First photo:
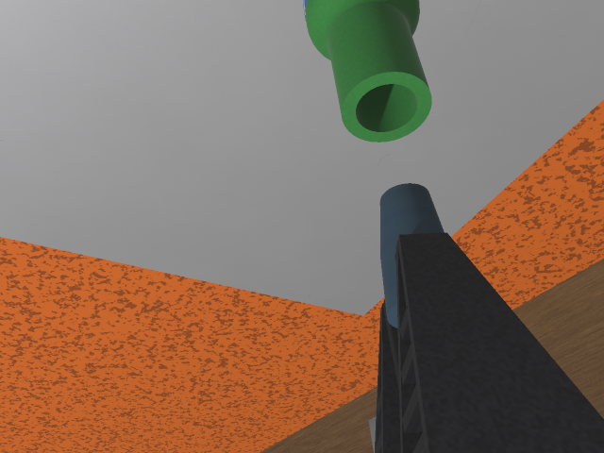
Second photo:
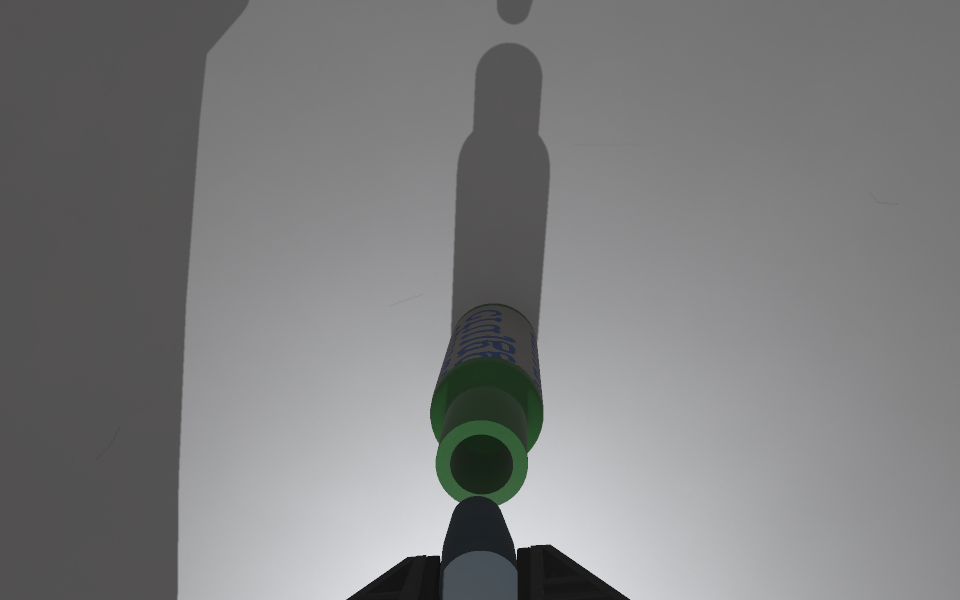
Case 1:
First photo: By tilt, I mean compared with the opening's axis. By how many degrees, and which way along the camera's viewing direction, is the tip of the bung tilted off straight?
2° toward the camera

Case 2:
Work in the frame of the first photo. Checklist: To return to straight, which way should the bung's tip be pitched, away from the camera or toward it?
The tip should be pitched 2° away from the camera.

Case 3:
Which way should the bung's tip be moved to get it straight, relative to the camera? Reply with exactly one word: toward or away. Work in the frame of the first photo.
away

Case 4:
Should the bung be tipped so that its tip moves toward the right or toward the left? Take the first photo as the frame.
Its tip should move toward the left.

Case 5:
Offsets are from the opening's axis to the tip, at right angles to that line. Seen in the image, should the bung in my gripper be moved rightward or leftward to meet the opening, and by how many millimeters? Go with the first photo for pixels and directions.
Rightward, 0.8 mm

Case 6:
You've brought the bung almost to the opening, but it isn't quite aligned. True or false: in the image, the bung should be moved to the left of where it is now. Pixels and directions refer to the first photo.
False
